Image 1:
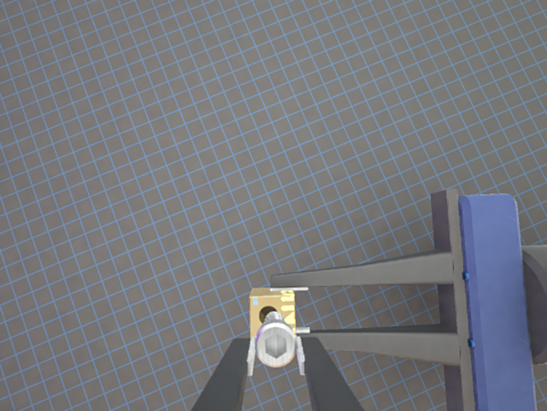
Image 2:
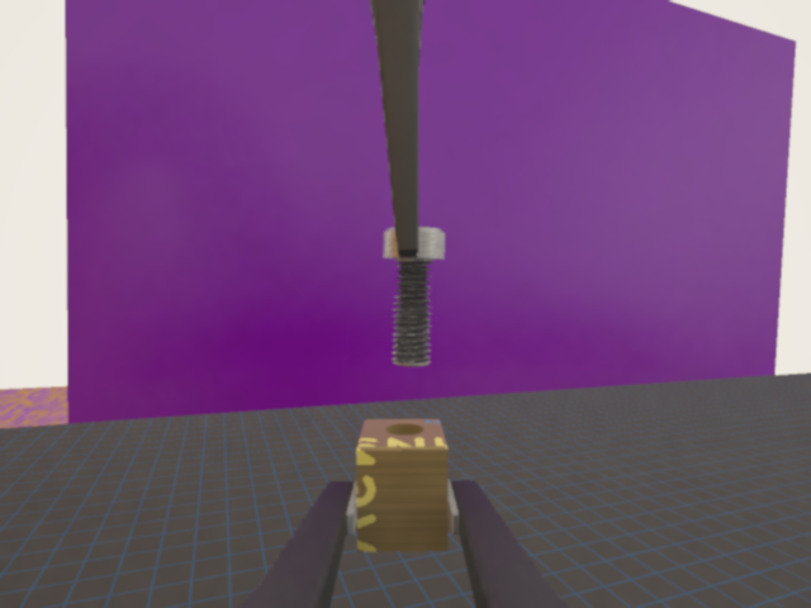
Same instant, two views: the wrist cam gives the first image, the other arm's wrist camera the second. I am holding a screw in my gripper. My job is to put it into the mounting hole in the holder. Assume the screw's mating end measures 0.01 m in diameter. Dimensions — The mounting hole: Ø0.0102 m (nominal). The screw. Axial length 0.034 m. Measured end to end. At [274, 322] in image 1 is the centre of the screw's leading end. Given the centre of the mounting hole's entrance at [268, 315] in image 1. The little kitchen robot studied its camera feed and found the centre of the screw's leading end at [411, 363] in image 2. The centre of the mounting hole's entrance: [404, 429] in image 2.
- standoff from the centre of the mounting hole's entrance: 18.1 mm
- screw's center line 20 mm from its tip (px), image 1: [275, 334]
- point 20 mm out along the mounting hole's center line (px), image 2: [404, 353]
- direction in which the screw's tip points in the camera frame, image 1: [-0.01, 0.10, 0.99]
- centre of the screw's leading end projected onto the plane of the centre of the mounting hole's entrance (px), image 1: [274, 312]
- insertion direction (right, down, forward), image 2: [0.00, 1.00, 0.05]
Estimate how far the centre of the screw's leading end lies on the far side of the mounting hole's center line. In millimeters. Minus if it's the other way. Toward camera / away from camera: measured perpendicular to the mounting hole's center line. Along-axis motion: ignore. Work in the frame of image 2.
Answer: -3.2
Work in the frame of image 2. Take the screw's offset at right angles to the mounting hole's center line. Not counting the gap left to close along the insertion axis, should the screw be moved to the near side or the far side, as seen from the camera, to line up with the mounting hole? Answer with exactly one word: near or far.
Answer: far
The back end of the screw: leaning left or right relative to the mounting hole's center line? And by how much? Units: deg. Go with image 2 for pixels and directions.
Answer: 1 degree right
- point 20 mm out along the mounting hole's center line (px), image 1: [267, 327]
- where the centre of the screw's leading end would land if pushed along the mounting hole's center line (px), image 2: [411, 433]
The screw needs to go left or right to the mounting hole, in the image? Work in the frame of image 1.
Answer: Left
